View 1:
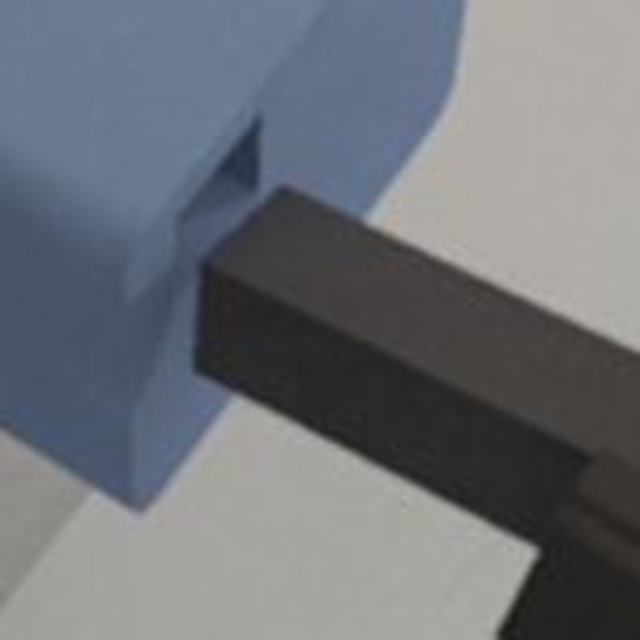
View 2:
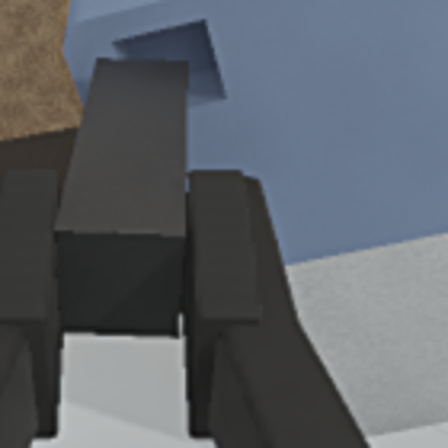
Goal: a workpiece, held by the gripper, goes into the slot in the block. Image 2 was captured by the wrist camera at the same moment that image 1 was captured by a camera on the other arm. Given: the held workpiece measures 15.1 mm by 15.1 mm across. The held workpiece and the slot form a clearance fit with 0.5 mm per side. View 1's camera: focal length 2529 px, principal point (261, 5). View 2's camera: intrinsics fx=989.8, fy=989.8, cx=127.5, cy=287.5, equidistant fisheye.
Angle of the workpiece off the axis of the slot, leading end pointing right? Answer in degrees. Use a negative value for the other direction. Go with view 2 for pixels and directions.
+2
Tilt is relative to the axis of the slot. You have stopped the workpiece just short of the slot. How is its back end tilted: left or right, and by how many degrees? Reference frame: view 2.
Left, 2°
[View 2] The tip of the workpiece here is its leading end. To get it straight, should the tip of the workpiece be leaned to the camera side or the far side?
Lean it 7° to the camera side.
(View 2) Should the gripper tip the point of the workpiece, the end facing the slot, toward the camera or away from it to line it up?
Toward the camera
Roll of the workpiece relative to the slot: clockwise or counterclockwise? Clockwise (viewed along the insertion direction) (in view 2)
clockwise
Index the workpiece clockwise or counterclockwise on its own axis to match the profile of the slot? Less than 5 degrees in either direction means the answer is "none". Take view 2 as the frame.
counterclockwise
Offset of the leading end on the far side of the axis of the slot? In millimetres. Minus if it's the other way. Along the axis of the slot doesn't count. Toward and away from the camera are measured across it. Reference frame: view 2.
+2.6
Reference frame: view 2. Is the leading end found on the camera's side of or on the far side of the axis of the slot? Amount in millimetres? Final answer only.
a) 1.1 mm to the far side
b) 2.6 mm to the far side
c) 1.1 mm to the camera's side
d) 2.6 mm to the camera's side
b
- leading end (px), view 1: (236, 276)
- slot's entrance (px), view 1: (218, 206)
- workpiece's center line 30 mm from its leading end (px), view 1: (492, 402)
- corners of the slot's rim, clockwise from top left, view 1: (262, 109), (258, 193), (174, 301), (174, 219)
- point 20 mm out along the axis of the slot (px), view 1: (382, 299)
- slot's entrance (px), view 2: (170, 70)
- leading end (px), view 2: (141, 100)
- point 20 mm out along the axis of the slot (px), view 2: (172, 133)
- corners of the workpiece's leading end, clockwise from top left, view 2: (96, 57), (188, 60), (185, 142), (97, 140)
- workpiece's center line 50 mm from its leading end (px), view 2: (122, 263)
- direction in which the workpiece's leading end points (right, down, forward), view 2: [0.06, -0.56, 0.82]
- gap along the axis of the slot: 5.8 mm
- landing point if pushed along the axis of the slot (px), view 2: (142, 83)
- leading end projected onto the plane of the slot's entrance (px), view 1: (189, 249)
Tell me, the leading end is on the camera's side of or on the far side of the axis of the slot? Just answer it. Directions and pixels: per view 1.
camera's side
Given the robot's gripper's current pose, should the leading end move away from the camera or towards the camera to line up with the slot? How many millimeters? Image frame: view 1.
away, 1.4 mm
